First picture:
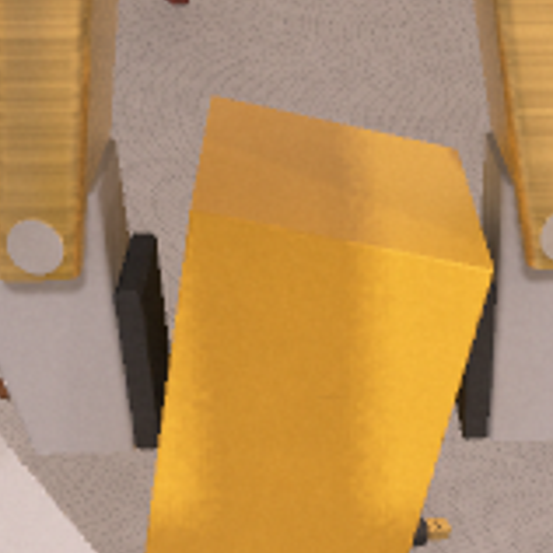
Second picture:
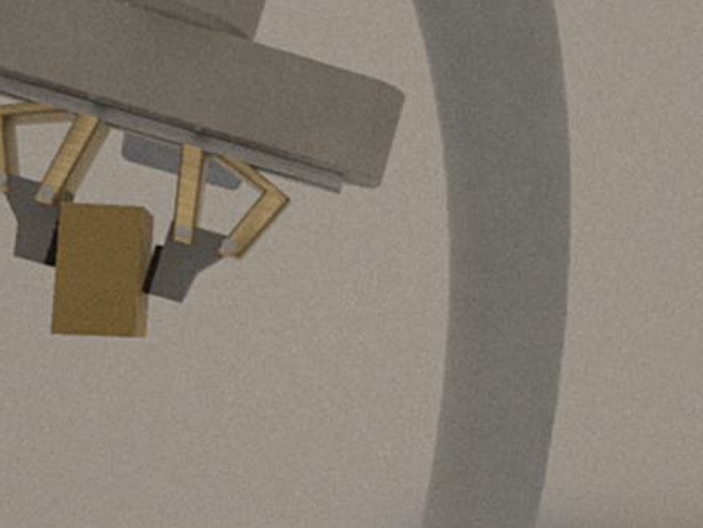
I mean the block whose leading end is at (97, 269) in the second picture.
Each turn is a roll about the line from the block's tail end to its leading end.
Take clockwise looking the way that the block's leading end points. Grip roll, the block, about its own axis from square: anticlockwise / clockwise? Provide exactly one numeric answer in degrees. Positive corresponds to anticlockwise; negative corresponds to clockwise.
-13
